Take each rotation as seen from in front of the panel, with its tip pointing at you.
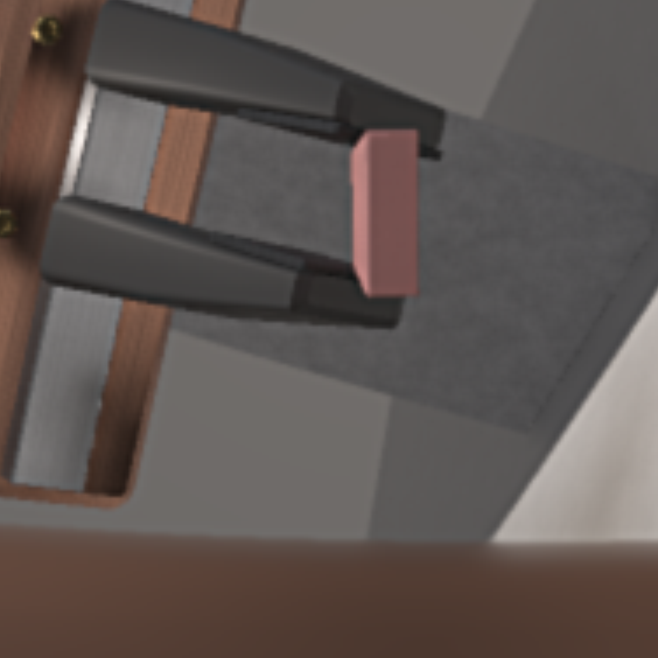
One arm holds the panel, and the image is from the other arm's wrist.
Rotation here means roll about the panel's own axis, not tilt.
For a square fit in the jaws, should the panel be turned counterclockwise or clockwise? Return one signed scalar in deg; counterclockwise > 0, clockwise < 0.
-13
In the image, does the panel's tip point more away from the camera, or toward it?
toward
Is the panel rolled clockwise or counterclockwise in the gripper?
counterclockwise
